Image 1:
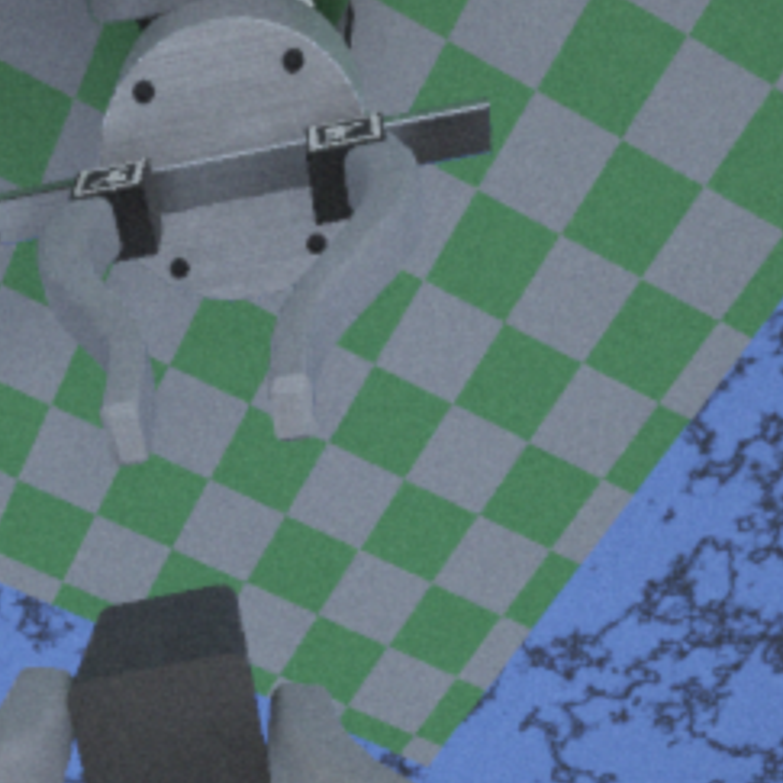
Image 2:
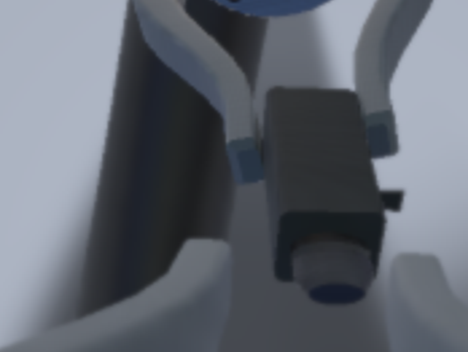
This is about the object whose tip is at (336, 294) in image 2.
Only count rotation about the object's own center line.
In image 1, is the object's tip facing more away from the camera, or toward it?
away

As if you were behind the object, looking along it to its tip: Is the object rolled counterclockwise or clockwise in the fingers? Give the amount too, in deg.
15° counterclockwise

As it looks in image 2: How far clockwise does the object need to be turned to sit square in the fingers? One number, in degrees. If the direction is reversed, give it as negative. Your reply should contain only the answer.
-15

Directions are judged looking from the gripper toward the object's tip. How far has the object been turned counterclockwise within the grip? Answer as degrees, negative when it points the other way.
15

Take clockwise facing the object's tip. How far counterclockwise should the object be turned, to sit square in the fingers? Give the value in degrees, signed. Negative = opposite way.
15
